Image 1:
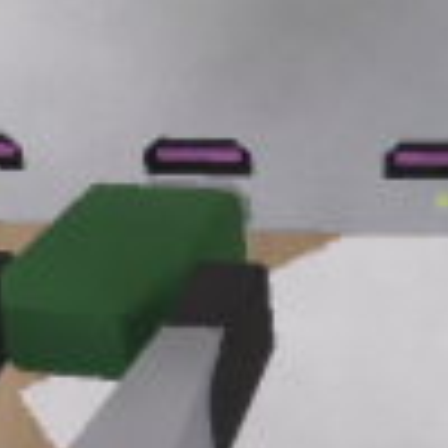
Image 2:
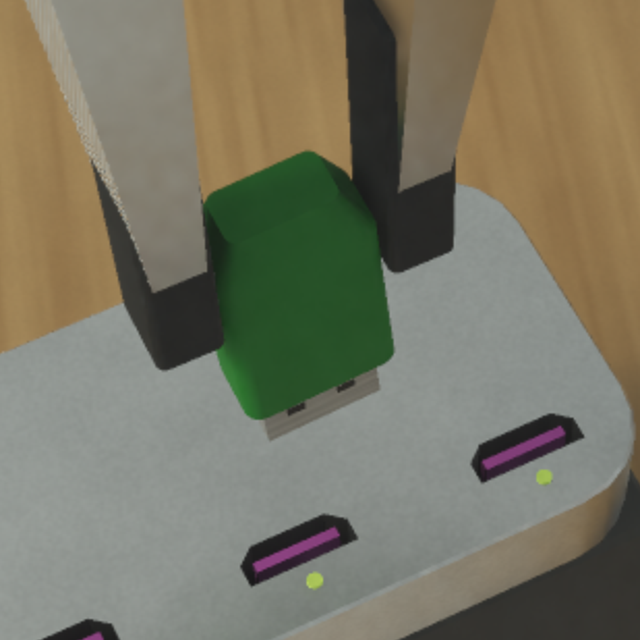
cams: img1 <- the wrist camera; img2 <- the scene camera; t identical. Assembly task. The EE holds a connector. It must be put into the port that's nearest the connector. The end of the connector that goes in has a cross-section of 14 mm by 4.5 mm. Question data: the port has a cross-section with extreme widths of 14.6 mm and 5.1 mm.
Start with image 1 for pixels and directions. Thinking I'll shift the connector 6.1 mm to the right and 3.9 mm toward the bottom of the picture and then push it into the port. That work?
Not yet. That move goes the wrong way. Swing the connector's rear end 3 degrees to the right, pivoting on its tip. Move the connector 6.1 mm to the left and 3.9 mm toward the bottom of the picture. Then guide it straight in.
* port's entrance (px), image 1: (197, 157)
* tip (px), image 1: (193, 197)
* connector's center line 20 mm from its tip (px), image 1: (132, 266)
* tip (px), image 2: (317, 401)
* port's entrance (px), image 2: (296, 546)
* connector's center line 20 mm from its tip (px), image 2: (295, 303)
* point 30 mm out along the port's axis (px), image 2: (279, 419)
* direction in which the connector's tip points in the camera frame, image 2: [0.06, 0.38, 0.92]
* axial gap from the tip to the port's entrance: 23.5 mm
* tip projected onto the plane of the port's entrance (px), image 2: (327, 501)
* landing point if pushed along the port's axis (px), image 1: (240, 129)
